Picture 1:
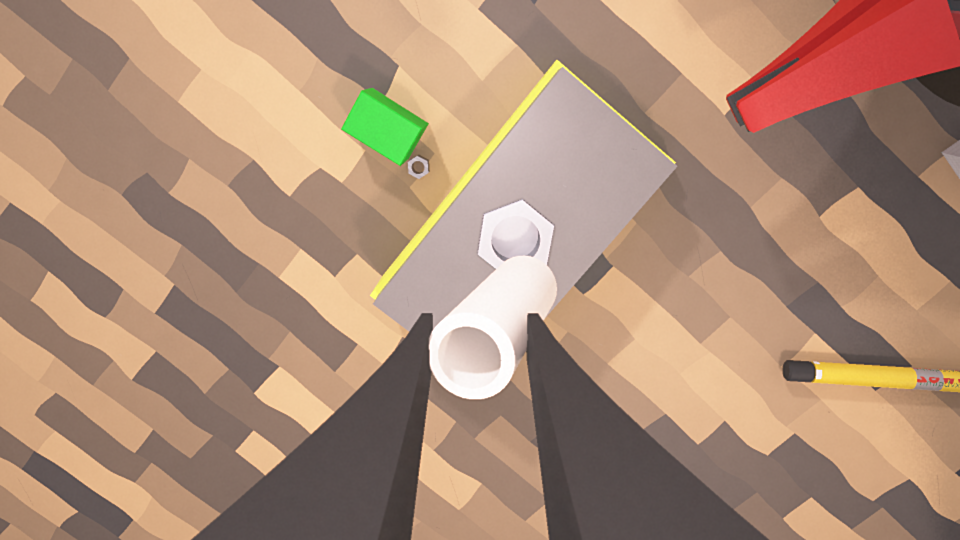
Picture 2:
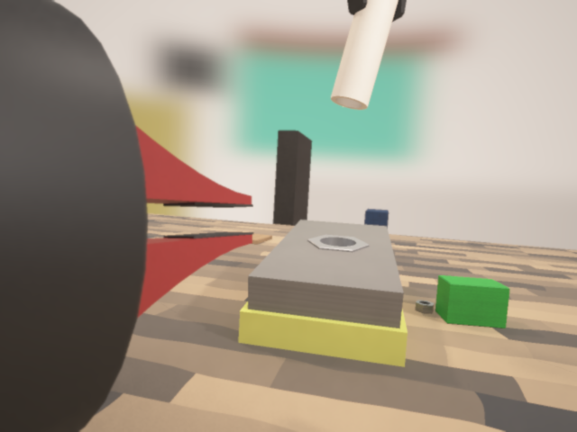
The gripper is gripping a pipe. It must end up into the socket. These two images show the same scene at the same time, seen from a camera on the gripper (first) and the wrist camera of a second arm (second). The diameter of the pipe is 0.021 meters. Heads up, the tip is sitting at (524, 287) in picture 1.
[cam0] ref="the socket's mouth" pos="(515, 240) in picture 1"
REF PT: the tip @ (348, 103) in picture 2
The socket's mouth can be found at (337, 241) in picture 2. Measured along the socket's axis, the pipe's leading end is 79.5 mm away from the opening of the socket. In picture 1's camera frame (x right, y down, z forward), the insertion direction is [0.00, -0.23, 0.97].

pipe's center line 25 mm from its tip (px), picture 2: (361, 58)
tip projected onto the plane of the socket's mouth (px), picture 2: (340, 241)

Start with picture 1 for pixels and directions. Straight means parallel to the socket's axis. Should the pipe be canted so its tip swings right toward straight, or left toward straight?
Left

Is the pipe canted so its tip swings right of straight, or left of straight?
Right
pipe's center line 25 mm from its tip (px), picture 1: (507, 309)

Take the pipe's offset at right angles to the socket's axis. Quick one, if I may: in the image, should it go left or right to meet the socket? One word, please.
right

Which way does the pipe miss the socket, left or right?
left
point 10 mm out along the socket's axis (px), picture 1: (517, 244)

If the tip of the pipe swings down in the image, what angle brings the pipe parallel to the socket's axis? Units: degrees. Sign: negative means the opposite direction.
0.0
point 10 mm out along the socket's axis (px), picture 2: (339, 225)
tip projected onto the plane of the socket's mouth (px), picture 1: (512, 240)
